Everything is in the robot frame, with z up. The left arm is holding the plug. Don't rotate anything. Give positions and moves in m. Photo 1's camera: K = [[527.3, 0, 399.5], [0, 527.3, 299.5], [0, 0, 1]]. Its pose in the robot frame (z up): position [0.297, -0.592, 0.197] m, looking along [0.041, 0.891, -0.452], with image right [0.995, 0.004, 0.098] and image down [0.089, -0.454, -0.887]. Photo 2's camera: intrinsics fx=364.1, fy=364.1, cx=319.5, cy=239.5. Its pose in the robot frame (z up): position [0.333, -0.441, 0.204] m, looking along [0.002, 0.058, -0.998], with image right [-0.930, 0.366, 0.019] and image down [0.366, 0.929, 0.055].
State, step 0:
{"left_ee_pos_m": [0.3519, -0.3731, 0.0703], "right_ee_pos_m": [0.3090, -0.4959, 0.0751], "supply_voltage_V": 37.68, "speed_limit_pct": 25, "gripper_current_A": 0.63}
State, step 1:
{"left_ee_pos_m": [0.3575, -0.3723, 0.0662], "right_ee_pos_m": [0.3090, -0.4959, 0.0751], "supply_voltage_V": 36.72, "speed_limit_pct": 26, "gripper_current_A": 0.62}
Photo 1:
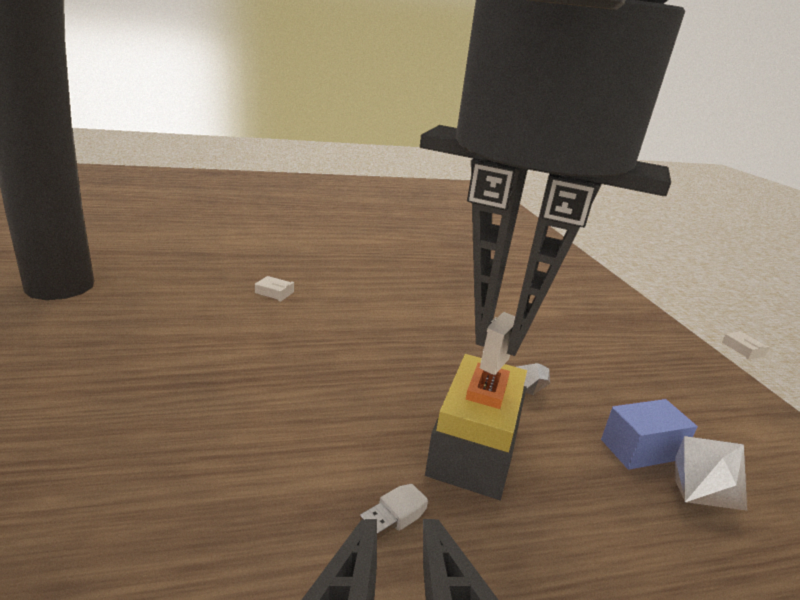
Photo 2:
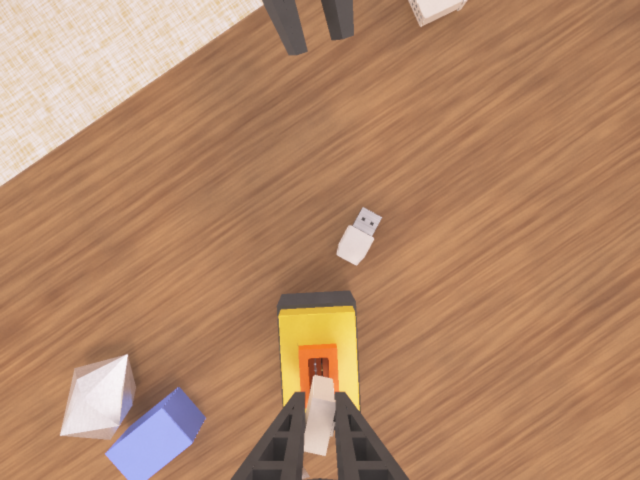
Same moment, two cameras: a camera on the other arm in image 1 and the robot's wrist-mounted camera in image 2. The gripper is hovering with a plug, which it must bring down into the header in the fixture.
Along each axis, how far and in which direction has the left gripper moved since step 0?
[0.0056, 0.0008, -0.0041]
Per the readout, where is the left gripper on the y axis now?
-0.3723 m
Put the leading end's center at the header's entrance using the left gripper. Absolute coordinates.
[0.3555, -0.3769, 0.0591]
